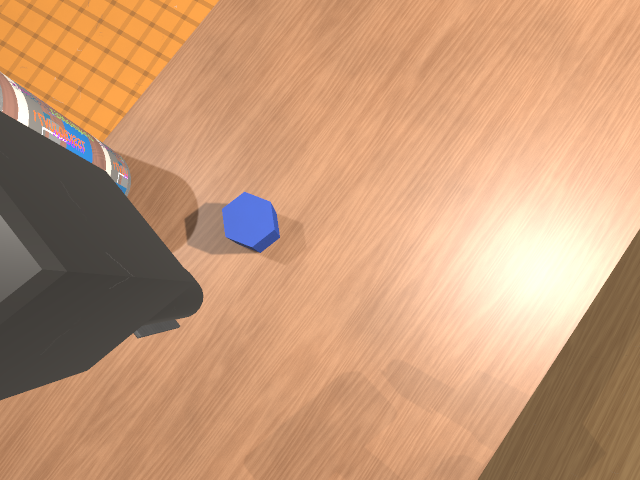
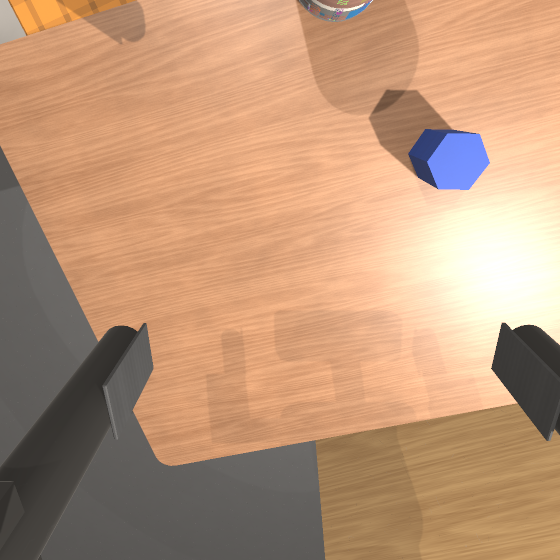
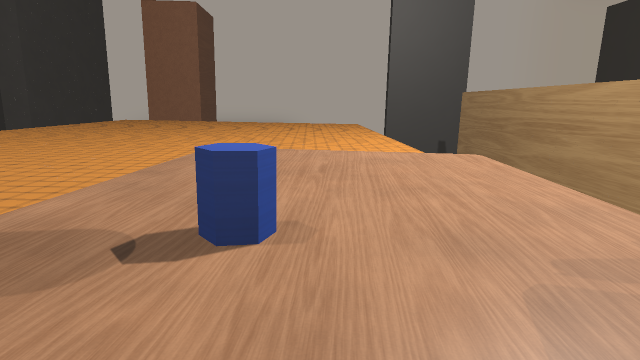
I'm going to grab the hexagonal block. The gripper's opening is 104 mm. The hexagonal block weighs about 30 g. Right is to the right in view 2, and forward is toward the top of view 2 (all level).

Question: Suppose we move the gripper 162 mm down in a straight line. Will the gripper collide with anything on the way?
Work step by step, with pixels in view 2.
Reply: Path of the gripper's tip: (321, 345) to (303, 213)
Height above the table: 176 mm to 14 mm
Nothing is in the way.
Answer: No.
